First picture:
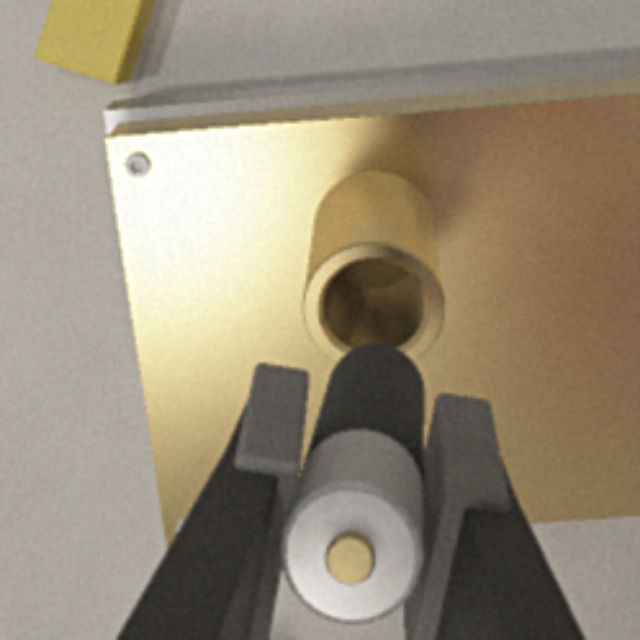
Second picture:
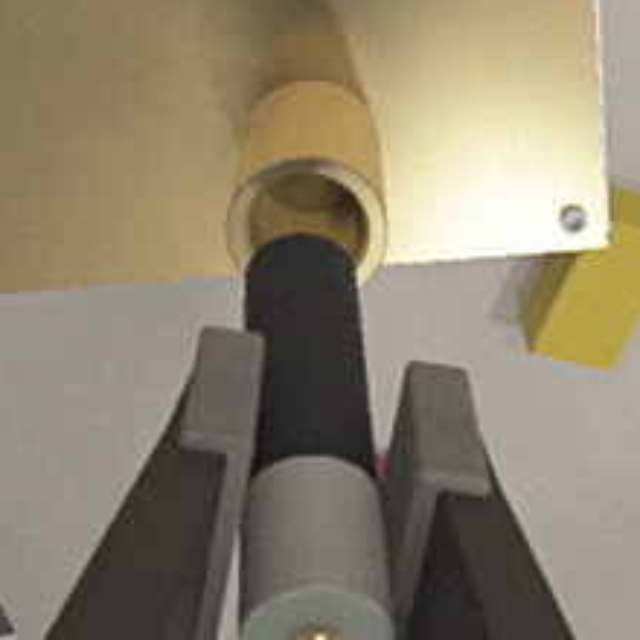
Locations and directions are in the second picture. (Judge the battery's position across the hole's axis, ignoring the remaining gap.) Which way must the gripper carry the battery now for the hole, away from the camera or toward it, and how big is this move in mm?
Away from the camera, 3 mm.

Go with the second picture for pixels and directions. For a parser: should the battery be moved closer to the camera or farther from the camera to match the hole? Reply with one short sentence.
It should be moved farther from the camera.

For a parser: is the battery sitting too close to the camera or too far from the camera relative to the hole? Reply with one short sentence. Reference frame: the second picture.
It is too close to the camera.

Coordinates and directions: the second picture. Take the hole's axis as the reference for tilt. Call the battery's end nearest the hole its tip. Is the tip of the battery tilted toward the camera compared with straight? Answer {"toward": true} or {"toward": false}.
{"toward": true}

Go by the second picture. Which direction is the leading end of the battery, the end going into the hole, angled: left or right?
left
